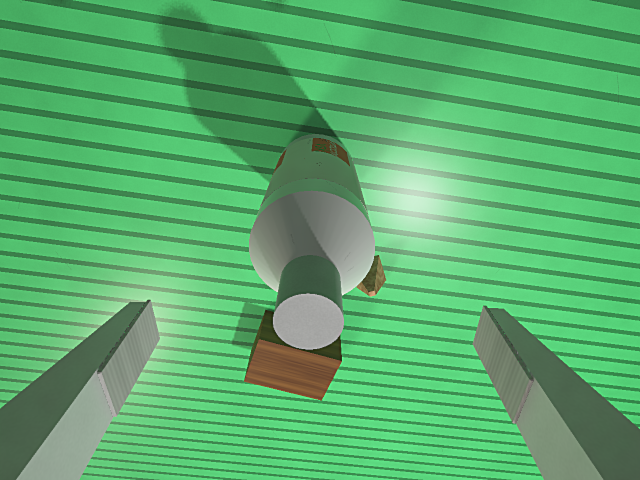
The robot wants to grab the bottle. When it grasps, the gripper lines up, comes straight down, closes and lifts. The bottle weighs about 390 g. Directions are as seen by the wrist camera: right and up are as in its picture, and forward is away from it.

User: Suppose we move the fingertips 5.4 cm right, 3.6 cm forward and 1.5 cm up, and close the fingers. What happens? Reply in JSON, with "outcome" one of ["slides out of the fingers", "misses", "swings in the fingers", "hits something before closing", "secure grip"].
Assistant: {"outcome": "hits something before closing"}
